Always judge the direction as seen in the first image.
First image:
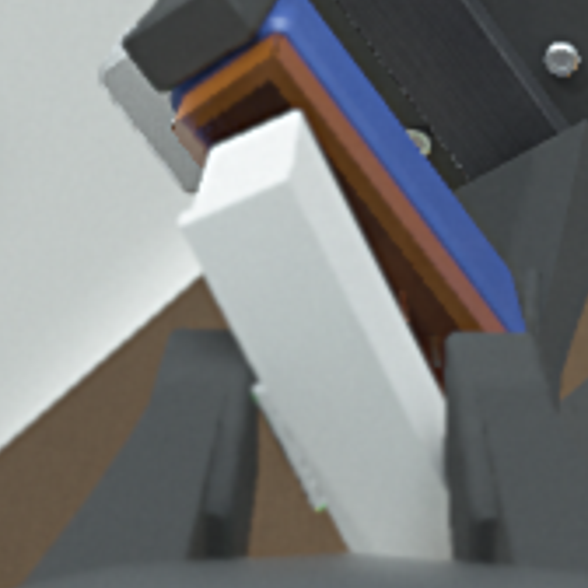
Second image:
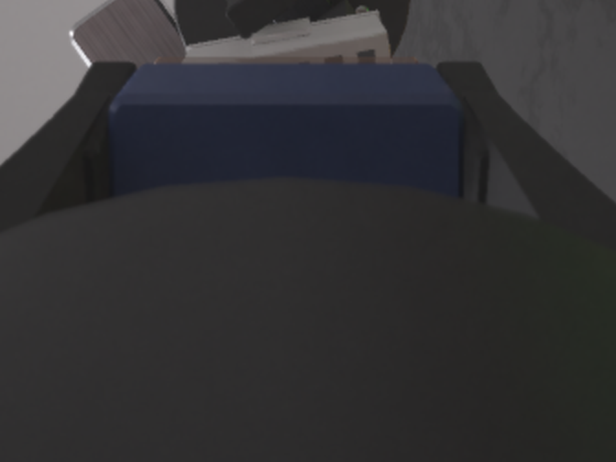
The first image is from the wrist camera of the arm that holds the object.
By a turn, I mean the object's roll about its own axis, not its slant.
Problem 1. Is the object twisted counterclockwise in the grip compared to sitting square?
yes
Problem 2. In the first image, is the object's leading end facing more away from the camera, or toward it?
away
